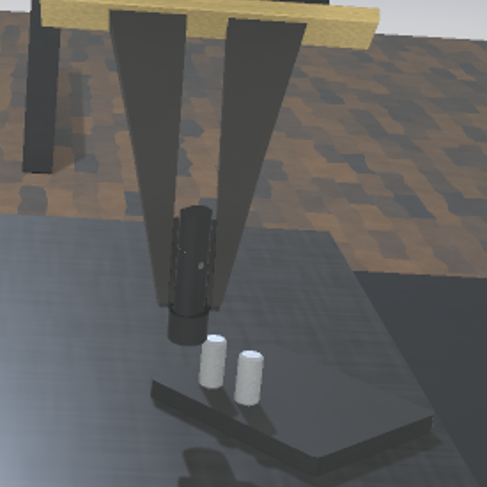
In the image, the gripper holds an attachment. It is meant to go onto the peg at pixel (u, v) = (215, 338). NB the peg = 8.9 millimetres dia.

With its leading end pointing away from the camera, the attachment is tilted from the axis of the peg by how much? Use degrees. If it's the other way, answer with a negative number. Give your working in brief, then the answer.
If it were straight, the attachment would be seen about 69° from end-on
It's seen about 62° from end-on
Its tail end leans 69 - 62 = 7° towards the camera, so its leading end points away from the camera
=> +7

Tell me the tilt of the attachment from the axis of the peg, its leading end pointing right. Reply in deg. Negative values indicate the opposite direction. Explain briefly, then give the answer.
Leading end at [187, 337]
50 mm back along its center line: [196, 211]
If it were straight, that would be at [199, 205]
The difference has a component of 2.3 px left
At about 2.85 px/mm, that's 2.3 / 2.85 = 0.8 mm
Its tail end leans asin(0.8 / 50) = 1° that way, so its leading end points right
=> +1

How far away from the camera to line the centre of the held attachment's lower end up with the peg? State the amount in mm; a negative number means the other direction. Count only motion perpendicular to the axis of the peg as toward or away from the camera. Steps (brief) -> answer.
Leading end at [187, 337], peg at [215, 338]
Gap along the axis ≈ 2.5 mm
Pushed straight on, it lands at [186, 343]
Its miss has a component of 7.6 px towards the camera
Scale that way ≈ 0.98 px/mm
Offset = 7.6 / 0.98 = 7.8 mm
=> +7.8
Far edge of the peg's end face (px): [215, 335]
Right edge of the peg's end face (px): [224, 339]
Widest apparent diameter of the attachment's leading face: 41 px
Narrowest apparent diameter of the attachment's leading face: 19 px
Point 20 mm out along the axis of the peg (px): [220, 287]
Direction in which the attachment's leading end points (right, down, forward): [-0.03, 0.90, 0.44]
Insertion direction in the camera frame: [-0.06, 0.94, 0.32]
